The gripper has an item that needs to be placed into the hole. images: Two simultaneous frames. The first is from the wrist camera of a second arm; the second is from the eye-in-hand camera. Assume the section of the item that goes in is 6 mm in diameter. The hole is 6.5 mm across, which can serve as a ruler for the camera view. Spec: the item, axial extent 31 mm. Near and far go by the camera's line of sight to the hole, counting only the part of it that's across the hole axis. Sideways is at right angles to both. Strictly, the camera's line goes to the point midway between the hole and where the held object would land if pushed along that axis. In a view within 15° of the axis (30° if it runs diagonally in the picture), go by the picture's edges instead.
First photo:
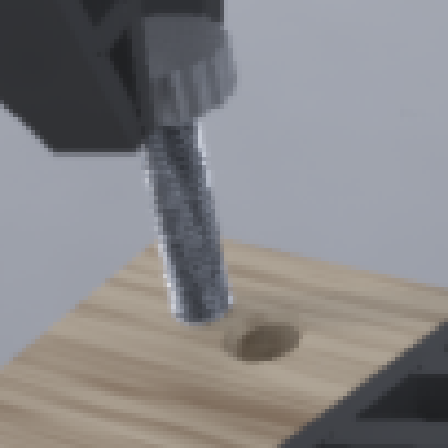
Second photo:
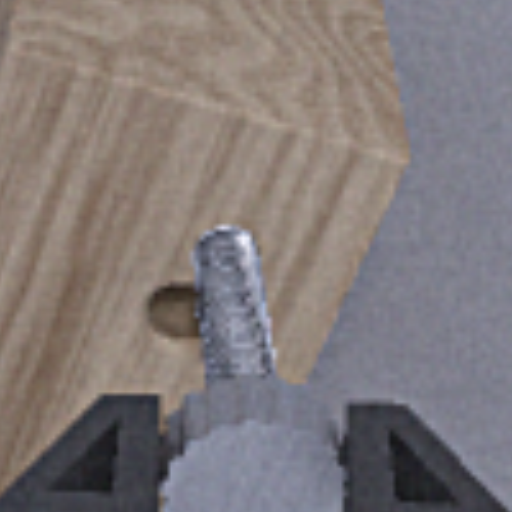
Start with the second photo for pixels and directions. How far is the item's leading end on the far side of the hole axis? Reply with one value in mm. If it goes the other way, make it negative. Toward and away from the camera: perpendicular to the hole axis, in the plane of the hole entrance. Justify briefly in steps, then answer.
The second photo: leading end at (225, 251), hole at (181, 318)
The first photo: leading end at (203, 310), hole at (265, 335)
Let g be the gap along the axis, d the offset away from the second photo's camera, and s the offset to the right in the second photo
s ≈ 4.1 mm
In the second photo it looks -5.9 mm out along the axis: 0.61 g + 0.79 d - 0.01 s = -5.9
In the first photo it looks 4.2 mm out along the axis: 0.81 g - 0.23 d + 0.54 s = 4.2
Solving: g = 0.3 mm, d = -7.6 mm
=> -7.6
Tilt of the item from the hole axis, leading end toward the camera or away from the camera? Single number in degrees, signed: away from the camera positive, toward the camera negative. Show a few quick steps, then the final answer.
If it were straight, the item would be seen about 36° from end-on
It's seen about 36° from end-on
Its rear end leans 36 - 36 = 0°
=> 0
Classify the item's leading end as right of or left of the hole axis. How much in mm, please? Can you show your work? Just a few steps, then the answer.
Leading end at (225, 251), hole at (181, 318)
Gap along the axis ≈ 0.3 mm
Pushed straight in, it lands at (225, 249)
Its miss has a component of 46.2 px right
Scale that way ≈ 11.18 px/mm
Offset = 46.2 / 11.18 = 4.1 mm
=> Right, 4.1 mm
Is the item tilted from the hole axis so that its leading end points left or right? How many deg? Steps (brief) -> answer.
Leading end at (225, 251)
30 mm back along its center line: (253, 483)
If it were straight, that would be at (236, 481)
The difference has a component of 17.1 px right
At about 13.11 px/mm, that's 17.1 / 13.11 = 1.3 mm
Its rear end leans asin(1.3 / 30) = 2° that way, so its leading end points left
=> Left, 2 degrees
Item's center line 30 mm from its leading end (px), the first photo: (152, 54)
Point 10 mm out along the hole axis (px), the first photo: (248, 256)
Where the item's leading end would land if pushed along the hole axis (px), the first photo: (203, 312)
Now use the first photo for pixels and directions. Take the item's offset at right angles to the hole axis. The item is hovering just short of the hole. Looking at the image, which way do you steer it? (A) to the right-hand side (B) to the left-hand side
A
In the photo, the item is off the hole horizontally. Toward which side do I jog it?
The right side
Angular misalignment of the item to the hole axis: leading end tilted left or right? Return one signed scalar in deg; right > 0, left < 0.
-2
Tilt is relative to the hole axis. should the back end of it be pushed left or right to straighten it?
left
